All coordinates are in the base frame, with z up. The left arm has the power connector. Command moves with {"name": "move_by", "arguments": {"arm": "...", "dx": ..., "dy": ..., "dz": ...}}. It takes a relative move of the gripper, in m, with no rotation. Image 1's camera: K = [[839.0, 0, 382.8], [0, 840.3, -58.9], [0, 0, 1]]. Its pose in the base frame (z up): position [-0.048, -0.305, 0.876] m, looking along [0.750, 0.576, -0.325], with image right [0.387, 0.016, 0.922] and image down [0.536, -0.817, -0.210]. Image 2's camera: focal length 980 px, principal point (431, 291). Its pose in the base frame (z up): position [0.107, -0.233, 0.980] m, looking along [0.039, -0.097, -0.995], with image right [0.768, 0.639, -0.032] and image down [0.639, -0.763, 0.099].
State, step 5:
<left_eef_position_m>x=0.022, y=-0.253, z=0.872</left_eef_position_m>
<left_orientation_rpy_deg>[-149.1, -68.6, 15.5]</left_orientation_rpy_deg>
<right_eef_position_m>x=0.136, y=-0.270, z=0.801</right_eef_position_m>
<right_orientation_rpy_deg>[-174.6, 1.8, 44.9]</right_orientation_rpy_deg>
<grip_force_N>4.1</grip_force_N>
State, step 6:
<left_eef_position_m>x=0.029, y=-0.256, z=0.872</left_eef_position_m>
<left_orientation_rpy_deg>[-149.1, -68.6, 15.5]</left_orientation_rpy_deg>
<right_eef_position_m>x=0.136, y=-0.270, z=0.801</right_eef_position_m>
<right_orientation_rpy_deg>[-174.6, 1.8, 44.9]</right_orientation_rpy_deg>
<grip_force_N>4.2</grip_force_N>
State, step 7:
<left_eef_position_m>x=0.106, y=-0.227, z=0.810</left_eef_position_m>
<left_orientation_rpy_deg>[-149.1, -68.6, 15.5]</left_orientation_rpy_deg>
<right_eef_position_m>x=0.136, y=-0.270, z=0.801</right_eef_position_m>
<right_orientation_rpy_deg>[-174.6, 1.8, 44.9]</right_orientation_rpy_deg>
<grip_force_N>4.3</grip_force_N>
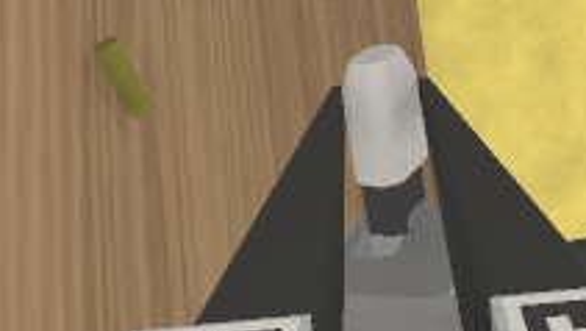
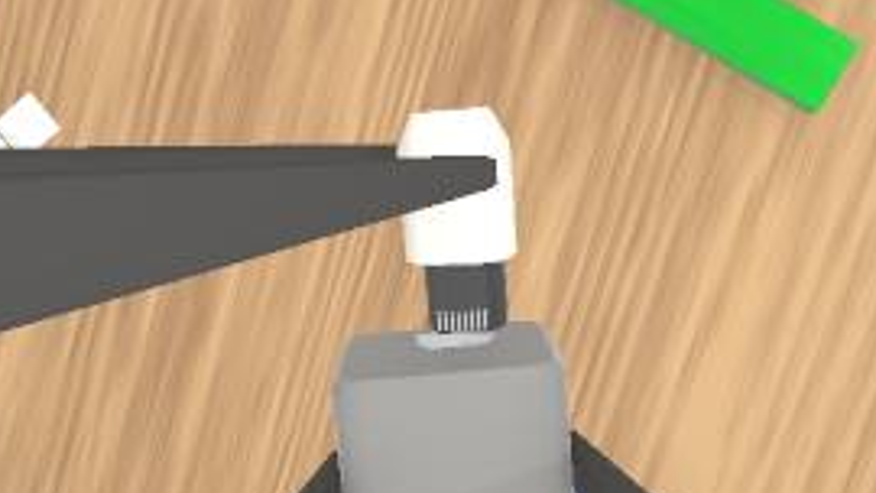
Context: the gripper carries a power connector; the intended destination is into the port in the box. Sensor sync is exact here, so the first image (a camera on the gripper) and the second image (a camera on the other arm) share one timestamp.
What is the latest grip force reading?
4.3 N
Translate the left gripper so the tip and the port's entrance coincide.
{"name": "move_by", "arguments": {"arm": "left", "dx": 0.000, "dy": -0.004, "dz": -0.005}}
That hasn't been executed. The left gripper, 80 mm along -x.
{"name": "move_by", "arguments": {"arm": "left", "dx": -0.080, "dy": 0.000, "dz": 0.000}}
